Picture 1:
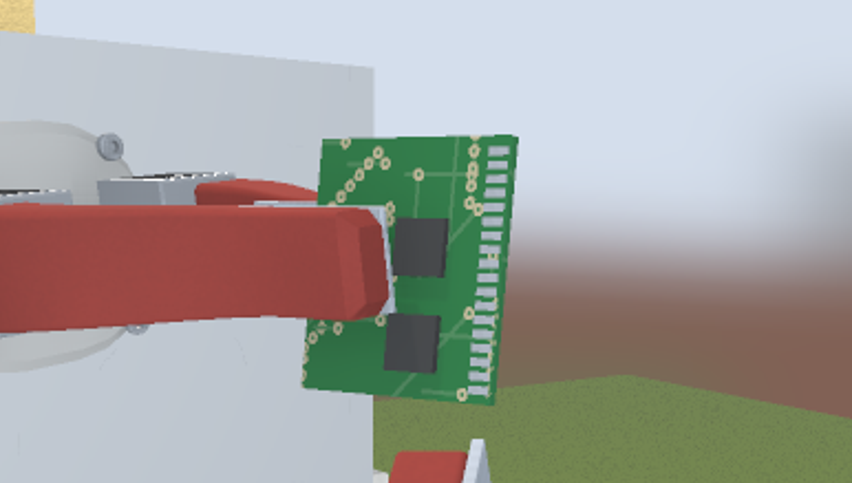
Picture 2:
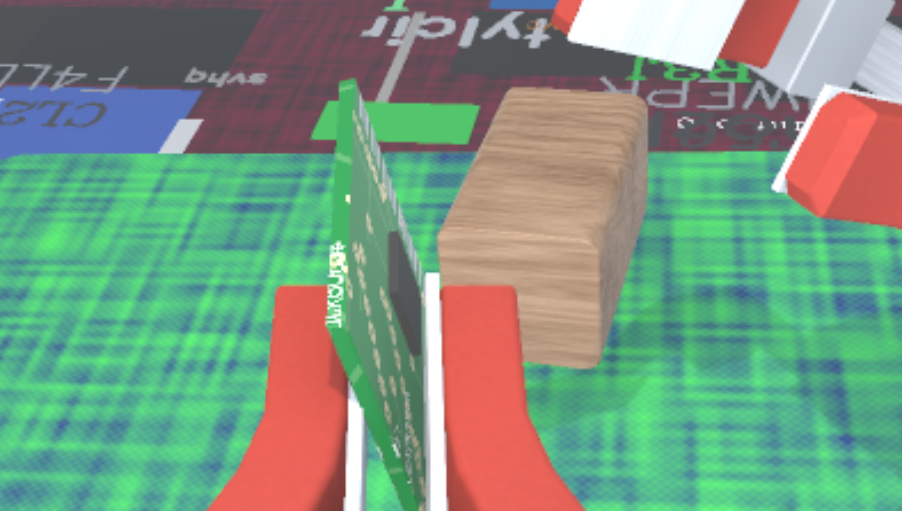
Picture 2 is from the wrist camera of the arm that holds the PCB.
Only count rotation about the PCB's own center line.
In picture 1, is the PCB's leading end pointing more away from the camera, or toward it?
toward
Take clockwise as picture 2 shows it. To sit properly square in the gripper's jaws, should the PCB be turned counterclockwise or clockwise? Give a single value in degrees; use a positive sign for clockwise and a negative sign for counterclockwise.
15.8
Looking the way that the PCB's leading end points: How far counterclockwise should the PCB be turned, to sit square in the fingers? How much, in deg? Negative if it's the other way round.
-15.8
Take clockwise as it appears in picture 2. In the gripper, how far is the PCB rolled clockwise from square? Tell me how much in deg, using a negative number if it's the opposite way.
-15.8
